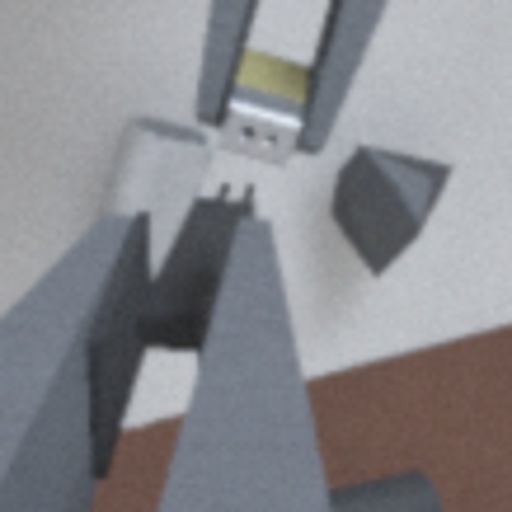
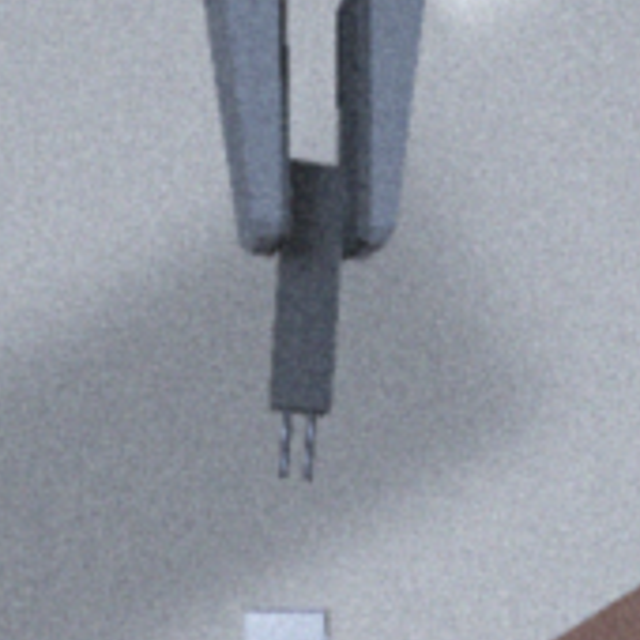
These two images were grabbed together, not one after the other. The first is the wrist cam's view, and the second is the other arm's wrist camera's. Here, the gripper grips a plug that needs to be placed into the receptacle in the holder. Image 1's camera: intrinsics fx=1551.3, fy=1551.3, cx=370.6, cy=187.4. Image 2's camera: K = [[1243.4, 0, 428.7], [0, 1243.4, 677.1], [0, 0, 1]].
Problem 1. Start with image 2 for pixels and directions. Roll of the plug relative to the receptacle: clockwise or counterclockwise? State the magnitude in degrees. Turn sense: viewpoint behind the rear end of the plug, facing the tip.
Hard to tell from this view: probably between 2° counterclockwise and 38° counterclockwise. A closer look or another angle would help.
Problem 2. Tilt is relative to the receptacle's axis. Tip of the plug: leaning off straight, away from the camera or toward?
Toward
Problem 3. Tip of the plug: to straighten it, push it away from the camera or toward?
Away
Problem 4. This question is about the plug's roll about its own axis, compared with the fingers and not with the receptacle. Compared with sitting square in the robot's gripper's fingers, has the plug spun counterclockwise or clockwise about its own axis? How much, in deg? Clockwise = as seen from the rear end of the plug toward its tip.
Unclear from this view: somewhere between 6° clockwise and 30° counterclockwise. I'd look again from closer, or from another side.
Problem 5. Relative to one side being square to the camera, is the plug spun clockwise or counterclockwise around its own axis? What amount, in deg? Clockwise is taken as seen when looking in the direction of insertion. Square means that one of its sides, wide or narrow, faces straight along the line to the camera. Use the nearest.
Can't tell exactly from this view: somewhere between 13° clockwise and 38° counterclockwise. I'd look again from closer, or from another side.
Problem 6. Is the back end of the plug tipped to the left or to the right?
right
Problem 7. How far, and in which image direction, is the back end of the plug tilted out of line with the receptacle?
4° to the right
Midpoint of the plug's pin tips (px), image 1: (238, 187)
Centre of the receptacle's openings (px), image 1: (258, 136)
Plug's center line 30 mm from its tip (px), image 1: (178, 323)
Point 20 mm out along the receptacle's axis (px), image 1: (244, 200)
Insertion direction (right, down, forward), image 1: [0.00, -0.34, 0.94]
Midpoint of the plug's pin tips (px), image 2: (295, 479)
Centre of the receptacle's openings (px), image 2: (288, 607)
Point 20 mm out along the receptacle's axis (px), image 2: (285, 412)
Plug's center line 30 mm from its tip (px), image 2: (314, 185)
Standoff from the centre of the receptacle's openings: 13 mm
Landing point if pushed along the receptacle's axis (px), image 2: (297, 607)
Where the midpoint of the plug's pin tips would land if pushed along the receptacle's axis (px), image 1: (248, 145)
